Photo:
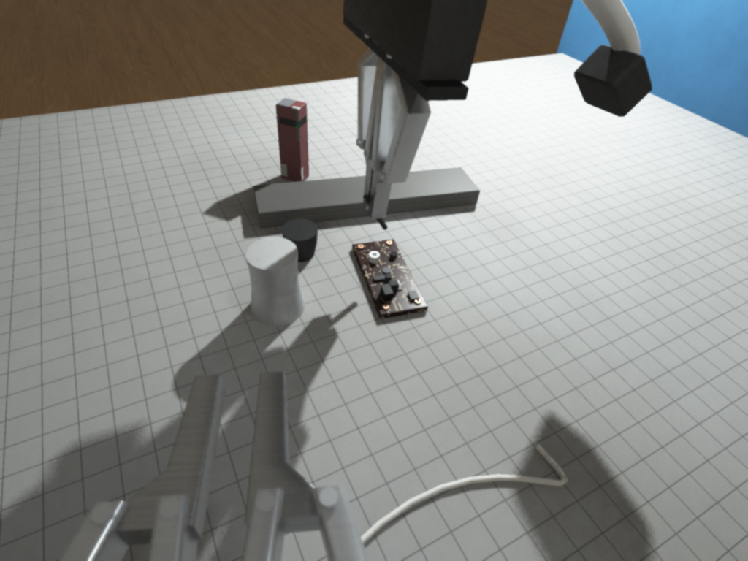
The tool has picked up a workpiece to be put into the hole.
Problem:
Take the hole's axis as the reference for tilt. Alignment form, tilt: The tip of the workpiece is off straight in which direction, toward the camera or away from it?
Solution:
The tip is off straight by 11.5° away from the camera.
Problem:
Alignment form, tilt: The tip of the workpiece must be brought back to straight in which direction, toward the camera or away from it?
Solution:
The tip must be brought back 11.5° toward the camera.
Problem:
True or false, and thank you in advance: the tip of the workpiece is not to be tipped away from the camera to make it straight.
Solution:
True
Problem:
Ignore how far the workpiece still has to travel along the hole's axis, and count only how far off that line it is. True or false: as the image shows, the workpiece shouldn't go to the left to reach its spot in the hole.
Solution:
False
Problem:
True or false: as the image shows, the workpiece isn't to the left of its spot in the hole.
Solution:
True
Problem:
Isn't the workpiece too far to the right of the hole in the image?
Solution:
Yes
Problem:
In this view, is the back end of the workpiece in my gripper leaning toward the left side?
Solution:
Yes
